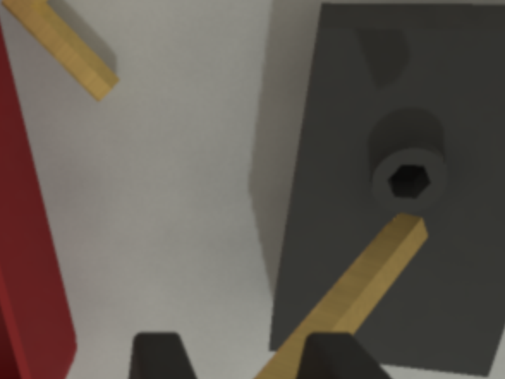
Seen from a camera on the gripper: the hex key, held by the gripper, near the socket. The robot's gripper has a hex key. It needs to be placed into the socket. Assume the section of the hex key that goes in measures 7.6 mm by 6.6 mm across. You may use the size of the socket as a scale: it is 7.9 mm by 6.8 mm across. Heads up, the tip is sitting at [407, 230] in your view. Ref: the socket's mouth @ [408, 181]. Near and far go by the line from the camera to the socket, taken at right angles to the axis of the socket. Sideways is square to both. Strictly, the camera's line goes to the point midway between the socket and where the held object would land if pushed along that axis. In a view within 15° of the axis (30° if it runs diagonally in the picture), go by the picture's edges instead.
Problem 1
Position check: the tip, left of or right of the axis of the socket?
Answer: left
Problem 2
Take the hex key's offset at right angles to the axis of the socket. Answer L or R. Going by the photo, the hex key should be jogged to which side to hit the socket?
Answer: R
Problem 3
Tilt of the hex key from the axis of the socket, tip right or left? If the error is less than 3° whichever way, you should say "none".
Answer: right
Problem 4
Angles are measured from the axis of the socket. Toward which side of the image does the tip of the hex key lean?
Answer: Right
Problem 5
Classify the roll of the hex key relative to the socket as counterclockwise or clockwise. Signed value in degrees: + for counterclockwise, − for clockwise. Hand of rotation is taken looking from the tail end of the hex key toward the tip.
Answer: -3
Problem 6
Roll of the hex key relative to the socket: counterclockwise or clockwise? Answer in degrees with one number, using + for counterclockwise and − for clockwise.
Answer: -3
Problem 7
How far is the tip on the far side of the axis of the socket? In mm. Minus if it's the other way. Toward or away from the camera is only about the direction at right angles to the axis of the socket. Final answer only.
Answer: 4.4
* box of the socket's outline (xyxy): [388, 164, 430, 198]
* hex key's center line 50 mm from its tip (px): [307, 352]
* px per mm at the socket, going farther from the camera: 4.8
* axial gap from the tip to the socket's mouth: 12.7 mm
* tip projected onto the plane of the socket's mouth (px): [402, 204]
